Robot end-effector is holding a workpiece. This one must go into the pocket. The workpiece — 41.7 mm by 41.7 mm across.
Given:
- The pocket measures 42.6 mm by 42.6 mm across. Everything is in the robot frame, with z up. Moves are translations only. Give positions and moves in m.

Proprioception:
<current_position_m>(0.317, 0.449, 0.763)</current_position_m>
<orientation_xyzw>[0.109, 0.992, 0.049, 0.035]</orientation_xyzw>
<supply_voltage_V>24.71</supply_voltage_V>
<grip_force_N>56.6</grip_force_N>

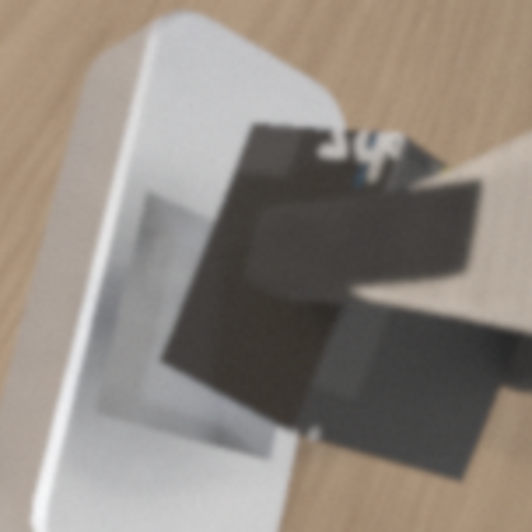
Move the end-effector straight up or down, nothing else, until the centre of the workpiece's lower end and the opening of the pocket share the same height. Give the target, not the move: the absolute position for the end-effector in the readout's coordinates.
(0.317, 0.449, 0.742)
